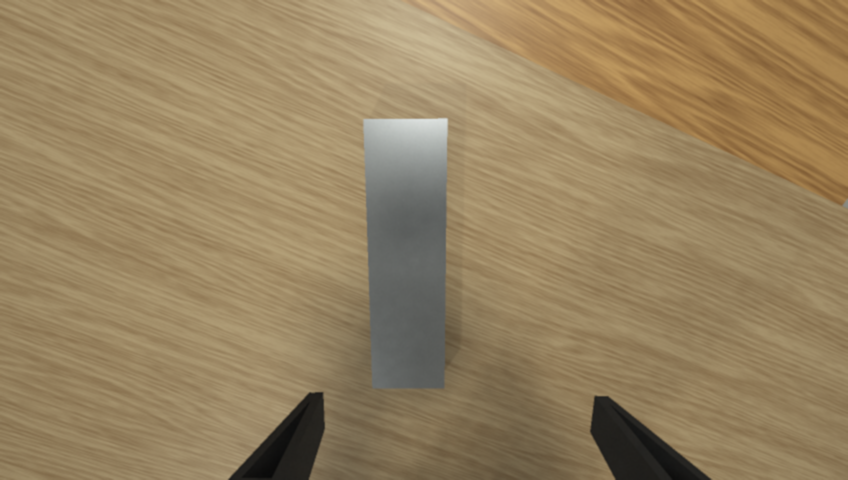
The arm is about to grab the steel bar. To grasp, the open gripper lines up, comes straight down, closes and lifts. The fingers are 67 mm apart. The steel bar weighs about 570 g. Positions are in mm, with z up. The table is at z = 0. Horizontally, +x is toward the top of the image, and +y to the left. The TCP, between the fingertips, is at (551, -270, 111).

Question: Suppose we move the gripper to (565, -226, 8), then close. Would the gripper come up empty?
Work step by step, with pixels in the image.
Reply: Open fingertips: (284, 252) and (420, 254)
Their height above the table: 8 mm
Way in: a finger hits the steel bar at (419, 268).
Answer: Yes.

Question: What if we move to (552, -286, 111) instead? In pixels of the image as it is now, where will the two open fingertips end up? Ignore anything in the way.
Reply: (388, 406) and (656, 409)

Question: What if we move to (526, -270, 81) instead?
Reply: (349, 419) and (548, 422)

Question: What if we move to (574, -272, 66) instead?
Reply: (359, 269) and (552, 272)

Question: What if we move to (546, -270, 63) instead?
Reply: (356, 339) and (537, 342)

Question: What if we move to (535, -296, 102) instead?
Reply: (428, 440) and (666, 443)

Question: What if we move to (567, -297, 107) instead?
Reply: (435, 343) and (701, 347)

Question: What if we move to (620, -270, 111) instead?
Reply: (306, 124) and (622, 129)
